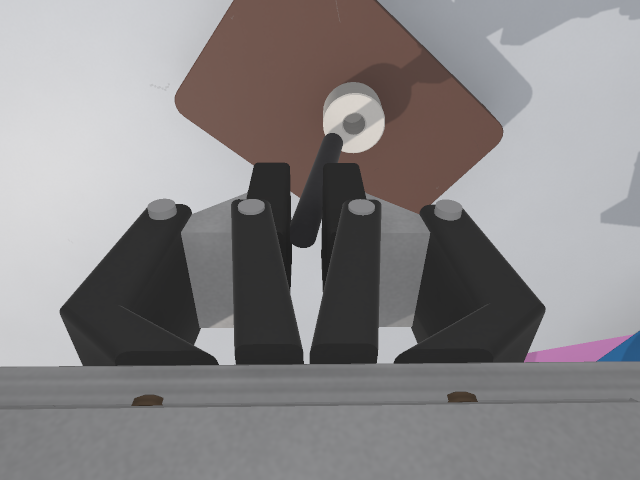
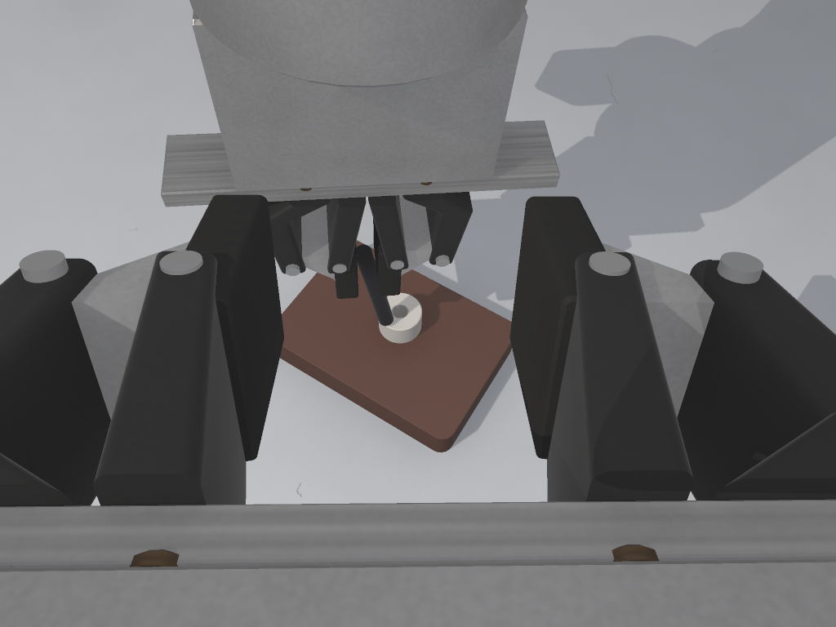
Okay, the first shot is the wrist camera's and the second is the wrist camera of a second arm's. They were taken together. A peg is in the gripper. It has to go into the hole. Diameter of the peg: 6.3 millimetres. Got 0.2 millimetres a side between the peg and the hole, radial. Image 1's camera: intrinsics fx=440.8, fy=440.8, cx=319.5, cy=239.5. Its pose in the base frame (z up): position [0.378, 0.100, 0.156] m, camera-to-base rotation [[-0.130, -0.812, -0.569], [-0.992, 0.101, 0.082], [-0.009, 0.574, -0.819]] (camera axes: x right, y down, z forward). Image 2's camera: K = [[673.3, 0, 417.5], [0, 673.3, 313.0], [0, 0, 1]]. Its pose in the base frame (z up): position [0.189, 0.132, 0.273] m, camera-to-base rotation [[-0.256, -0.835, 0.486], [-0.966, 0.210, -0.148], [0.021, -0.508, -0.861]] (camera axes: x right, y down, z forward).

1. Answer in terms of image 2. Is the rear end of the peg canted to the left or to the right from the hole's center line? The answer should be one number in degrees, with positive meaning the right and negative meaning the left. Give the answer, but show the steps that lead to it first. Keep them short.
Tip at (386, 319)
30 mm back along its center line: (372, 281)
If it were straight, that would be at (384, 279)
The difference has a component of 11.6 px to the left
At about 2.66 px/mm, that's 11.6 / 2.66 = 4.4 mm
Its rear end leans asin(4.4 / 30) = 8° that way, so its tip points to the right
So: -8
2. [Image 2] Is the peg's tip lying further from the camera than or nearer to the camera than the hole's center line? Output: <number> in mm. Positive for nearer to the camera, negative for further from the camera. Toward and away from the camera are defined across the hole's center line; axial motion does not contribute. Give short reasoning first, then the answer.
Image 2: tip at (386, 319), hole at (400, 310)
Image 1: tip at (332, 142), hole at (354, 124)
Let g be the gap along the axis, d the offset away from image 2's camera, and s the offset to the right in image 2
s ≈ -5.9 mm
In image 2 it looks -3.5 mm out along the axis: 0.51 g + 0.86 d + 0.02 s = -3.5
In image 1 it looks 4.1 mm out along the axis: 0.35 g - 0.9 d + 0.26 s = 4.1
Solving: g = 2.4 mm, d = -5.3 mm
So: 5.3
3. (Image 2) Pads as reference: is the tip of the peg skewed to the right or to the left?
right
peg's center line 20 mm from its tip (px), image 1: (322, 172)
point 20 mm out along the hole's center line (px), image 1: (358, 152)
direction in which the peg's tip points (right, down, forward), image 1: [0.16, -0.57, 0.81]
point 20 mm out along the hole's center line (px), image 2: (400, 285)
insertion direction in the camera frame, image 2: [-0.02, 0.51, 0.86]
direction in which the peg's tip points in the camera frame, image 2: [0.12, 0.48, 0.87]
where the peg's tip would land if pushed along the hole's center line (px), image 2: (386, 322)
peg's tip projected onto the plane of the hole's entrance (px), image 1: (332, 139)
